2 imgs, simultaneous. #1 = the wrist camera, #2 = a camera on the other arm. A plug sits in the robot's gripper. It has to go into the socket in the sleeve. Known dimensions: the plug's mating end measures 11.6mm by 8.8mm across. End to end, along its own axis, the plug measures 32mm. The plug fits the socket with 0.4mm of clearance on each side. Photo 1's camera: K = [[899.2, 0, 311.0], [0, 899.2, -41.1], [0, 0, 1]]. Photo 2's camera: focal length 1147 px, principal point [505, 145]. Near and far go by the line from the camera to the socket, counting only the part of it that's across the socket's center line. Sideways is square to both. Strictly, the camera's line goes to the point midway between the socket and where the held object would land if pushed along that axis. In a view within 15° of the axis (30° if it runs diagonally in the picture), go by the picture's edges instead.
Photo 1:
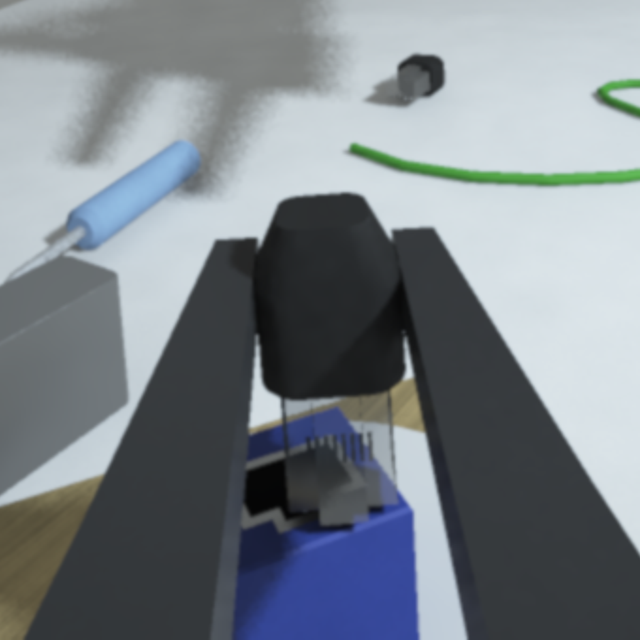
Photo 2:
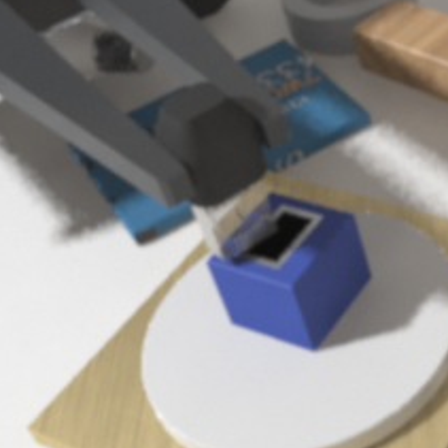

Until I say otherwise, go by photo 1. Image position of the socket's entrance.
[291, 478]
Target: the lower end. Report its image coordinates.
[342, 487]
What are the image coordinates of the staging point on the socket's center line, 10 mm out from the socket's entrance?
[286, 398]
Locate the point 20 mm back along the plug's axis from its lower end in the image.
[329, 318]
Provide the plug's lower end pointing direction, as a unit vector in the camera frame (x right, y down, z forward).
[0.07, 0.99, 0.14]
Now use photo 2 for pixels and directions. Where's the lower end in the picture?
[242, 238]
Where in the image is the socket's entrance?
[280, 236]
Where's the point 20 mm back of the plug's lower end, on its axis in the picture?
[213, 156]
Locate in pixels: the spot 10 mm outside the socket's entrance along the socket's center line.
[266, 196]
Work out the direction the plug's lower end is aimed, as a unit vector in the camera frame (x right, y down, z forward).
[0.12, 0.77, 0.62]
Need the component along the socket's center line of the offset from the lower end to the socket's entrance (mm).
1.3
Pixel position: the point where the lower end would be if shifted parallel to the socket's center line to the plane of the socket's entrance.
[244, 243]
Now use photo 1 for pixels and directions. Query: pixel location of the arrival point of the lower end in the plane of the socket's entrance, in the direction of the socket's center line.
[343, 498]
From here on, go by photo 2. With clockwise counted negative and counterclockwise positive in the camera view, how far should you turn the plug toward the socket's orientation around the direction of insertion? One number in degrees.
+22°
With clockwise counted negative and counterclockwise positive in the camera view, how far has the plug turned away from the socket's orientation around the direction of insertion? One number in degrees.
-22°
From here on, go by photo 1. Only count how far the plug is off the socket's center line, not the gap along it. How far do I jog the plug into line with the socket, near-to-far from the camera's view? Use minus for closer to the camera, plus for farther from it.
+3.7 mm
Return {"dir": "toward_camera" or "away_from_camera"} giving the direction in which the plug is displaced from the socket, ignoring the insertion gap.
{"dir": "toward_camera"}
